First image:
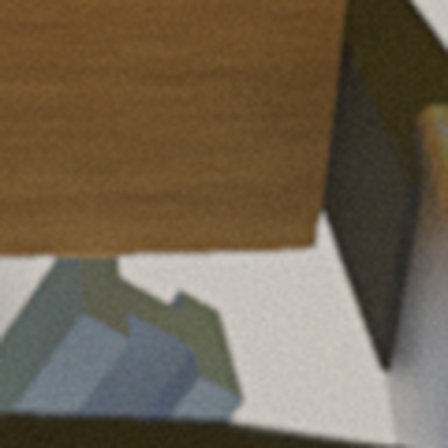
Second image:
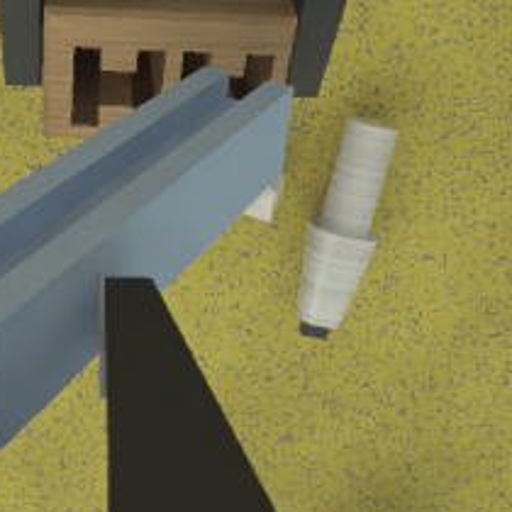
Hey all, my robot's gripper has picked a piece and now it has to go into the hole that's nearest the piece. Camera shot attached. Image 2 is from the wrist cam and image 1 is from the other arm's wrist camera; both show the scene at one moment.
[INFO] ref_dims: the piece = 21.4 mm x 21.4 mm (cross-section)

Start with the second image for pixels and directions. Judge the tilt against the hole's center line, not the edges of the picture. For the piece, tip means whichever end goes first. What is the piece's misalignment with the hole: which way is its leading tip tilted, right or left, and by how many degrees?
Right, 27 degrees

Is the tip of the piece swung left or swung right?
It's swung right.

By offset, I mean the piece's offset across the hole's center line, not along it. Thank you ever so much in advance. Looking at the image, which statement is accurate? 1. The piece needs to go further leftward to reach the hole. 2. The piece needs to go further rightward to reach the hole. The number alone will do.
1

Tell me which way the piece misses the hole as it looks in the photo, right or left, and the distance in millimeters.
Right, 3.0 millimeters

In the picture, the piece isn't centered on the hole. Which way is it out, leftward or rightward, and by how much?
Rightward, 3.0 mm

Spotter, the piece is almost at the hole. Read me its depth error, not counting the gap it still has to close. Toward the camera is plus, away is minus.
+2.9 mm

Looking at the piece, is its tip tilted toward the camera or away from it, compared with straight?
away

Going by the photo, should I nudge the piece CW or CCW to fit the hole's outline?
Nudge it 3° CW.
